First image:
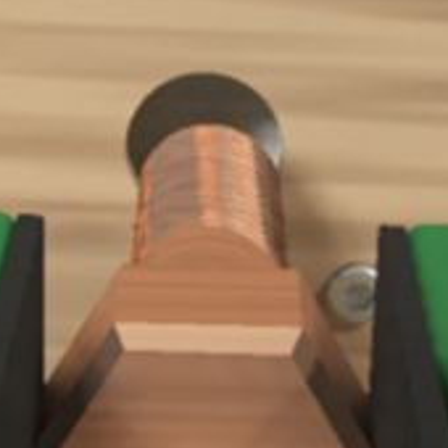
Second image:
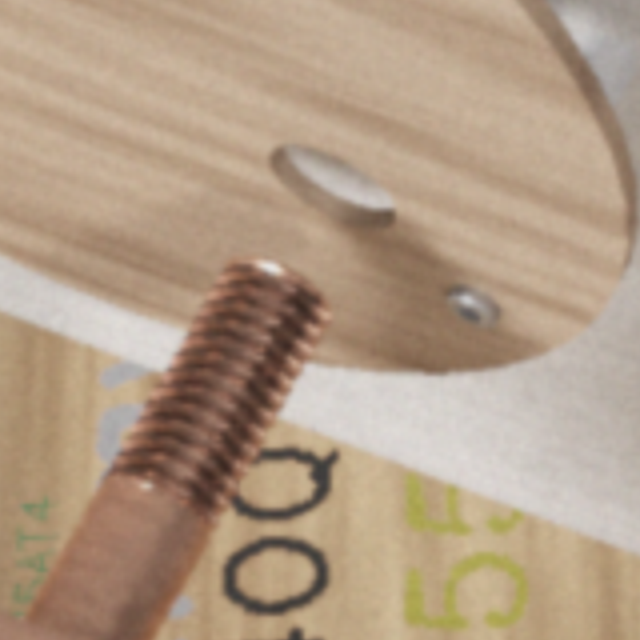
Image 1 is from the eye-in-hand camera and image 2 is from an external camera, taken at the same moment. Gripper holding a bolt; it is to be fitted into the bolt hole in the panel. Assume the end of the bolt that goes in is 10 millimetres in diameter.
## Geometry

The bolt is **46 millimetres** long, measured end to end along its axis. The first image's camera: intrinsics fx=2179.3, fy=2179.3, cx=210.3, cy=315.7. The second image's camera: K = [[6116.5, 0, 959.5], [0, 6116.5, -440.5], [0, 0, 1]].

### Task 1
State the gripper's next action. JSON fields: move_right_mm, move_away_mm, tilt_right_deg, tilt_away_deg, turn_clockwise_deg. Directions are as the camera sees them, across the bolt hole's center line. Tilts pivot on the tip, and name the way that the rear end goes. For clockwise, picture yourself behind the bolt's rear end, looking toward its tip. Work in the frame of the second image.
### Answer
{"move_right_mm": -0.4, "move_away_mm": 0.3, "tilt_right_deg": 0, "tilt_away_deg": 1, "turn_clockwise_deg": 0}

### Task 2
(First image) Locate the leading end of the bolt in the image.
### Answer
[209, 191]

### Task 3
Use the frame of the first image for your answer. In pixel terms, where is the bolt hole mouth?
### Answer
[204, 148]

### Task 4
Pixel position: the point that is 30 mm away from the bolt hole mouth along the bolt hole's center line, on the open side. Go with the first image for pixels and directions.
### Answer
[197, 299]

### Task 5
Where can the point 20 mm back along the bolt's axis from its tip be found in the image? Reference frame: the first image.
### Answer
[207, 295]

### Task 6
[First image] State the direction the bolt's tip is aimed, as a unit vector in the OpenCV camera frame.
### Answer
[0.00, -0.36, 0.93]

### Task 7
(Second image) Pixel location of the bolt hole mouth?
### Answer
[332, 187]

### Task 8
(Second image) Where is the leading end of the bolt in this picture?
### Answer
[280, 289]

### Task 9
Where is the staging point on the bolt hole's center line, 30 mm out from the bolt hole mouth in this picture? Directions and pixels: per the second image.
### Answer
[157, 497]

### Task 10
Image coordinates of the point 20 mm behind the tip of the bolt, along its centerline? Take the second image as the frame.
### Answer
[163, 497]

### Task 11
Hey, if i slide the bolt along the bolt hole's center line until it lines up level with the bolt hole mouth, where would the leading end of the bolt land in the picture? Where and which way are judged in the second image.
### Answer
[337, 188]

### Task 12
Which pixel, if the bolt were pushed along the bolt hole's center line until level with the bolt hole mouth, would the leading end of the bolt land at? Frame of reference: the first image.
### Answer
[210, 147]
